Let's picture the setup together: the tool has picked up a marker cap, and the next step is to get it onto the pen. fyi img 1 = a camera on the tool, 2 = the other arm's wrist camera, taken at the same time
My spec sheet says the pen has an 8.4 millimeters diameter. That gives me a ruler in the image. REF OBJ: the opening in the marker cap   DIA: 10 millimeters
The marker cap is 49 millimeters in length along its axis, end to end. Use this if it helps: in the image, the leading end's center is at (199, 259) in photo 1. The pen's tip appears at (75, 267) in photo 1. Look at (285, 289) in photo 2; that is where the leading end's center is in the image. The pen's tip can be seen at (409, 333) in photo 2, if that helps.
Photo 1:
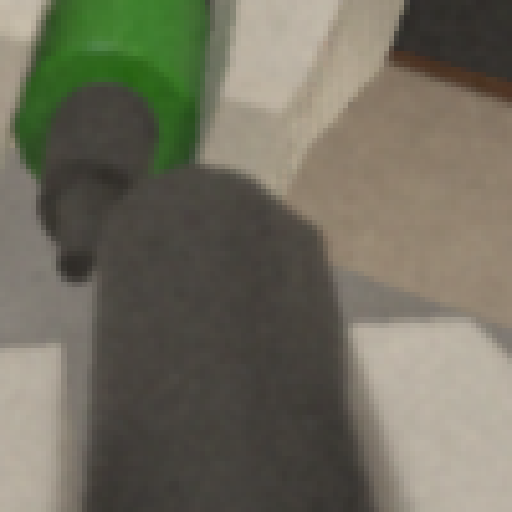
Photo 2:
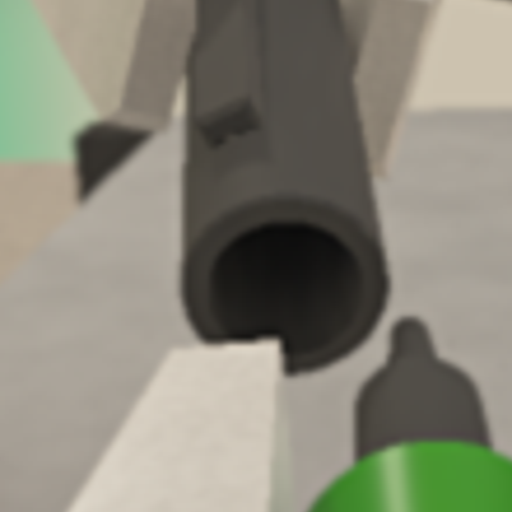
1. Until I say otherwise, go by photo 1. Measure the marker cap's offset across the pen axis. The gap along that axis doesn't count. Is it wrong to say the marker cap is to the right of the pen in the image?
No
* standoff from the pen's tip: 0.7 mm
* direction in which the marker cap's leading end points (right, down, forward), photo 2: [0.04, 0.44, -0.90]
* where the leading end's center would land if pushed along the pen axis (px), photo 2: (285, 294)
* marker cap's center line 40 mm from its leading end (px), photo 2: (266, 48)

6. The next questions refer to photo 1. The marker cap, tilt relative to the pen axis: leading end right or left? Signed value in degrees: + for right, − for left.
-3

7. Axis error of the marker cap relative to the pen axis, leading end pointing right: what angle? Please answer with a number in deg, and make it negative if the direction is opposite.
-3
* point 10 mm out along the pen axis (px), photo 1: (60, 335)
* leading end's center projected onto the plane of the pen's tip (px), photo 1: (199, 254)

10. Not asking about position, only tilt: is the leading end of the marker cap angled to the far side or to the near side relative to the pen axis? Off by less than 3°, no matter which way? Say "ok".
far side
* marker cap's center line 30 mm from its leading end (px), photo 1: (214, 471)
